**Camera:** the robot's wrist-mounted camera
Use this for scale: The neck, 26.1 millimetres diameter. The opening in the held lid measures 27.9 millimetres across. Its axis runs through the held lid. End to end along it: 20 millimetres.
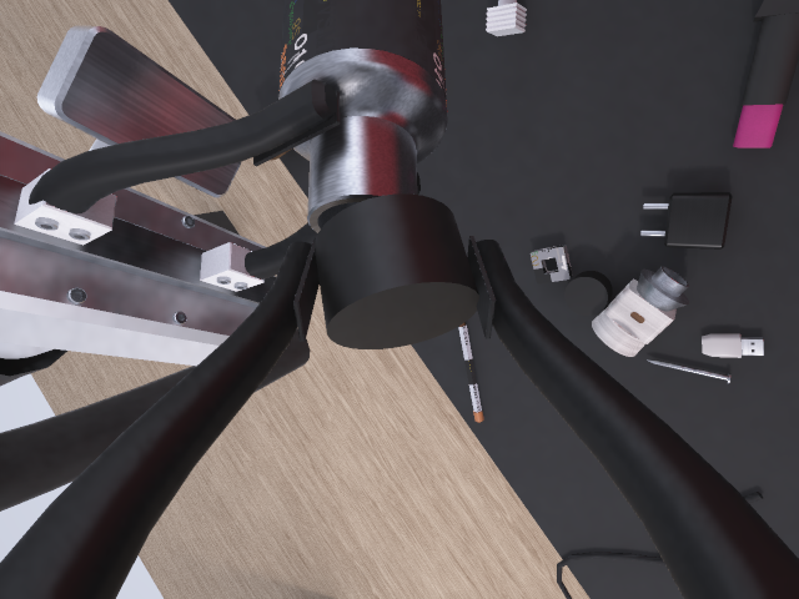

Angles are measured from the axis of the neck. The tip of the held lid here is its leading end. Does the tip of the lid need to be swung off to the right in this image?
Yes.
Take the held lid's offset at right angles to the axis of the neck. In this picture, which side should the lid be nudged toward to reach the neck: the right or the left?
It should be nudged toward the left.
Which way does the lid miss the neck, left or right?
right
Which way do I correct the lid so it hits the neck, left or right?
left
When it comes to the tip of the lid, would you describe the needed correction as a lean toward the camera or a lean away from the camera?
Toward
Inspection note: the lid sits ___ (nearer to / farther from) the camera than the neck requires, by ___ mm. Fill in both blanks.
Nearer to, 4.7 mm
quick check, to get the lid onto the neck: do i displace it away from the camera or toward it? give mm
away from the camera, 4.7 mm
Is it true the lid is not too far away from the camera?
Yes
